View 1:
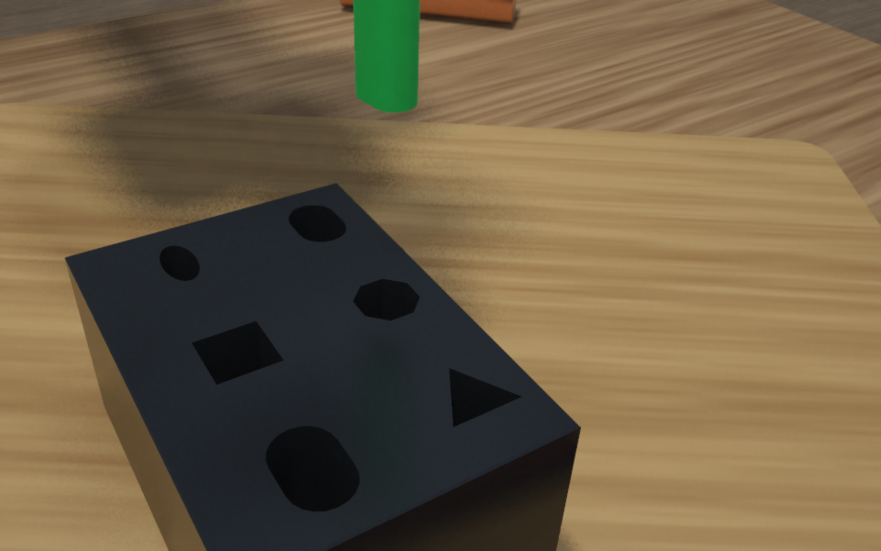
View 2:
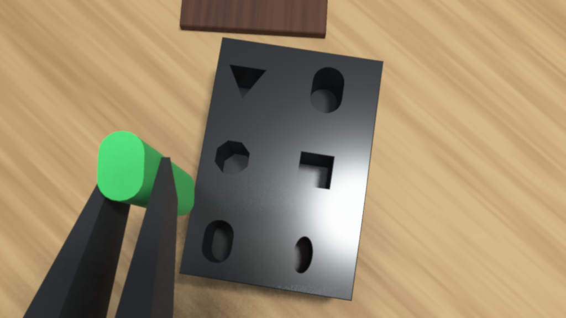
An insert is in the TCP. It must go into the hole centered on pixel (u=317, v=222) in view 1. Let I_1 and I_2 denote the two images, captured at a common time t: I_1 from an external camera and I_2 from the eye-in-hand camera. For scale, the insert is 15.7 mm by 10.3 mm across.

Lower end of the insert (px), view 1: (386,98)
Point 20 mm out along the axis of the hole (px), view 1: (313,152)
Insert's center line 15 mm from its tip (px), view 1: (386,31)
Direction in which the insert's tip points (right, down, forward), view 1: [-0.03, 0.81, 0.59]
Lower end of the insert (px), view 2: (179,193)
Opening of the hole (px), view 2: (217,241)
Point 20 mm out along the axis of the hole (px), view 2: (211,240)
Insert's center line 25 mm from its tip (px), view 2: (164,186)
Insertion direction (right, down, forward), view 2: [0.00, 0.17, 0.99]
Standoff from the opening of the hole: 37.3 mm
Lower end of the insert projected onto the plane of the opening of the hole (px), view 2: (195,203)
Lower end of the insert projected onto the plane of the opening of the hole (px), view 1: (385,237)
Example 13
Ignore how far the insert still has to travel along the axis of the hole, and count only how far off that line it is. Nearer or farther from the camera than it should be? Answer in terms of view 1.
nearer
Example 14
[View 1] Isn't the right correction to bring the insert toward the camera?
No
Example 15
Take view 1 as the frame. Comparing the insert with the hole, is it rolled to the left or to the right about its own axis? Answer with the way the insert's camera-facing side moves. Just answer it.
Right
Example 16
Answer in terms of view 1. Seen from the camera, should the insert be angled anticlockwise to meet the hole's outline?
No
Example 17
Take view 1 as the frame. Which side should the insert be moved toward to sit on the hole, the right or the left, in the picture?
left
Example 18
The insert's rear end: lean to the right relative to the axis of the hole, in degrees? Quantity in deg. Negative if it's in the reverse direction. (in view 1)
-0.4
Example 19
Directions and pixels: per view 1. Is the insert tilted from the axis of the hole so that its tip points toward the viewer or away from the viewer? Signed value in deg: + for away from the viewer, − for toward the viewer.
-0.9
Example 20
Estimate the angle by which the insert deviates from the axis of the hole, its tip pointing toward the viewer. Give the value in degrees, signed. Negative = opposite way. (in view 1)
0.9
